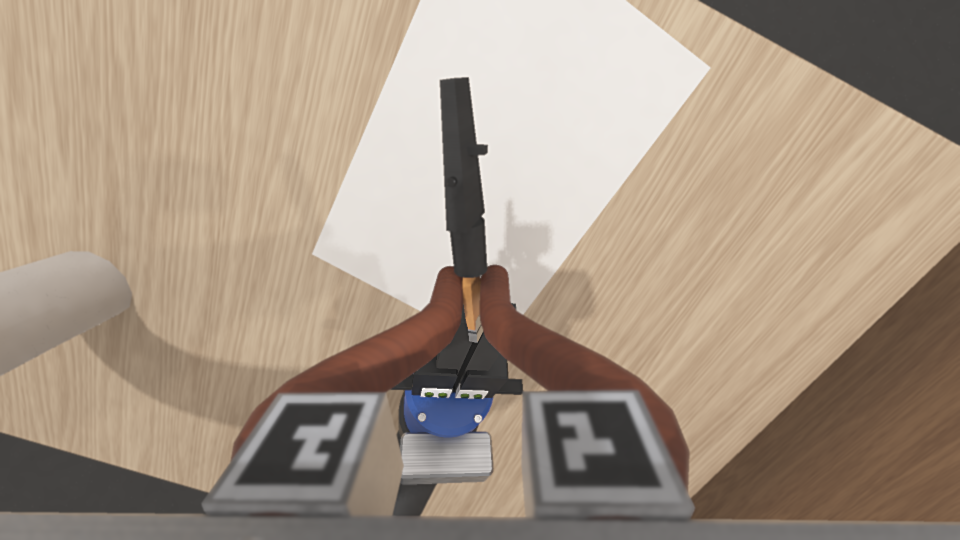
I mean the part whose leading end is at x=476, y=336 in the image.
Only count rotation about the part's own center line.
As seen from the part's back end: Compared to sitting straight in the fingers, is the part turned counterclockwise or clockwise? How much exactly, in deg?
18 degrees clockwise
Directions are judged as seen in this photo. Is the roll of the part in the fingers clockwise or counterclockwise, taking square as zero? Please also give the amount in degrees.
18 degrees clockwise
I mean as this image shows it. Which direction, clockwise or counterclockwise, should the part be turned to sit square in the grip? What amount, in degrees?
18 degrees counterclockwise
